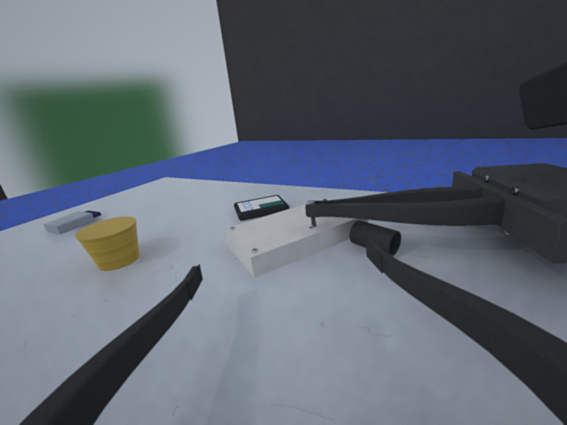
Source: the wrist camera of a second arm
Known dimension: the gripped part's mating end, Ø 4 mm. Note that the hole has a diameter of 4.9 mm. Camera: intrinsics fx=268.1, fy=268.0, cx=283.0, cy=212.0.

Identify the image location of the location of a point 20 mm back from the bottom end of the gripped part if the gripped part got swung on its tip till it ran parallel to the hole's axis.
[312, 202]
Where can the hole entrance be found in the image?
[312, 227]
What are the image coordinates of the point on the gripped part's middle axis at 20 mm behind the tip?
[310, 201]
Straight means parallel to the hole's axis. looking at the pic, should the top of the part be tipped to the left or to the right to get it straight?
right
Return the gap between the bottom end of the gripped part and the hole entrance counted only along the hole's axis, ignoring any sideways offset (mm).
1.2 mm
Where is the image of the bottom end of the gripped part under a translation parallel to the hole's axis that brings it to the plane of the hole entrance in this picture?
[314, 228]
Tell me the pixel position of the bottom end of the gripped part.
[314, 226]
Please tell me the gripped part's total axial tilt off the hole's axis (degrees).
10.0 degrees
